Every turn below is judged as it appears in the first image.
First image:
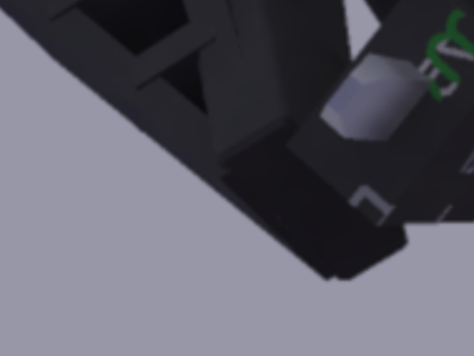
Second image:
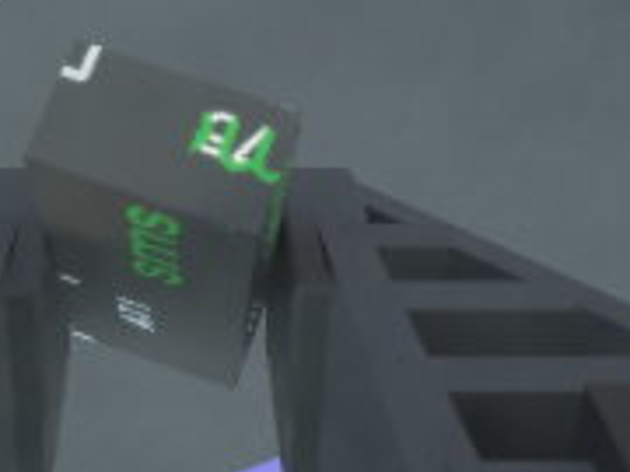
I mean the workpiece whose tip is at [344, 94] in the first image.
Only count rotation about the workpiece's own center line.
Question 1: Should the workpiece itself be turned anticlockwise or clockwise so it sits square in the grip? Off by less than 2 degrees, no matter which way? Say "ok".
clockwise
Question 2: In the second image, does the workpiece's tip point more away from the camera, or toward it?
away
